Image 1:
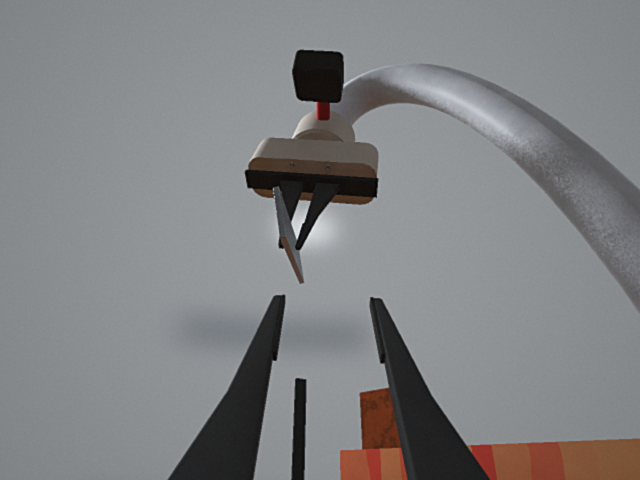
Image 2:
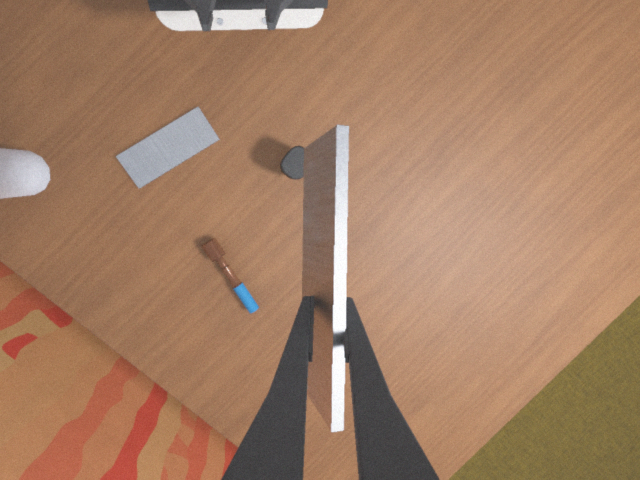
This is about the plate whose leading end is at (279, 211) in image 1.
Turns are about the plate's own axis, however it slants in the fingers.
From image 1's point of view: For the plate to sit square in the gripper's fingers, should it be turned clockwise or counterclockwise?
Clockwise
